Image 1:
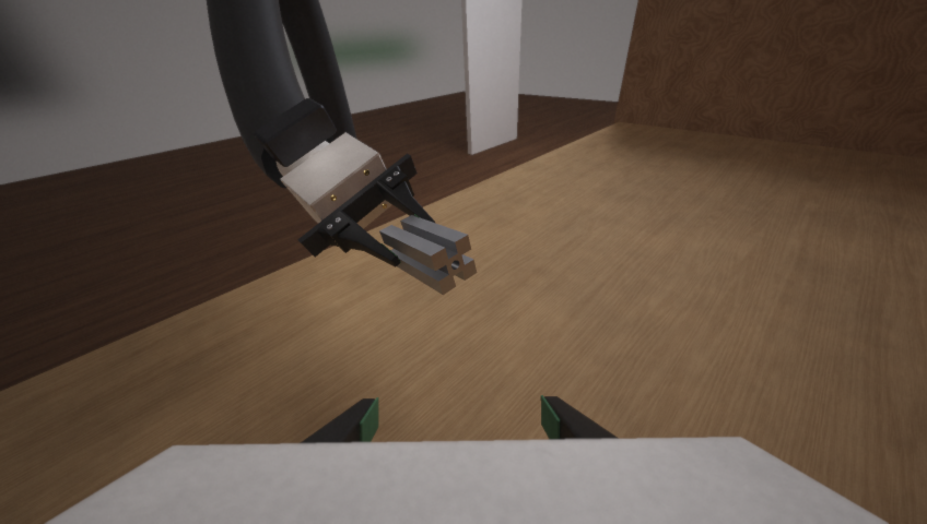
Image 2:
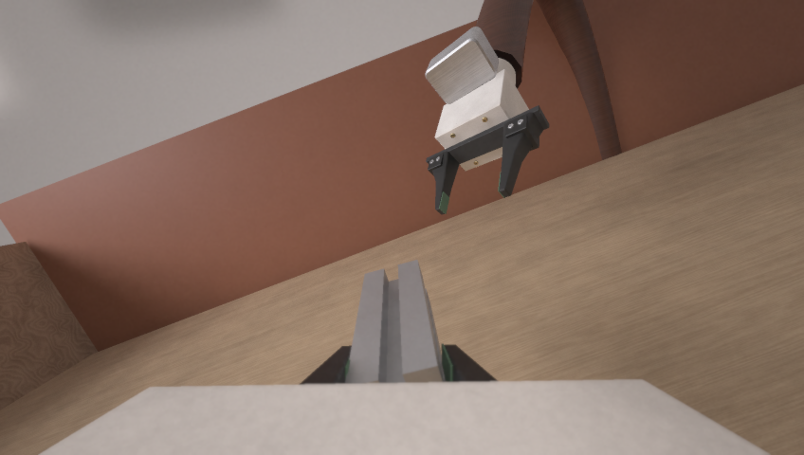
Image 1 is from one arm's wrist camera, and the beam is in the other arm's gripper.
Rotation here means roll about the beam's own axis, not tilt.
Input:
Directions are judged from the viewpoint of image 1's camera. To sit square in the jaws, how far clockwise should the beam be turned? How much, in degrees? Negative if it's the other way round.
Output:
-16
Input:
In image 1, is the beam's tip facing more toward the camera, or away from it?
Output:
Toward
